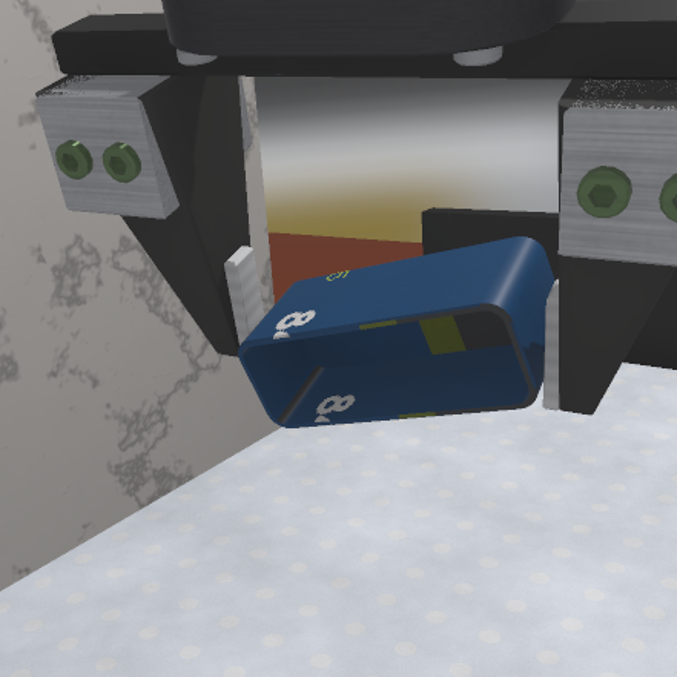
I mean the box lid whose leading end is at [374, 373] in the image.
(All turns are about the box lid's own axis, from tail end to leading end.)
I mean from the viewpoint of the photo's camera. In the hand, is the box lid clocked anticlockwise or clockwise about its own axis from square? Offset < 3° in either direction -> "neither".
anticlockwise
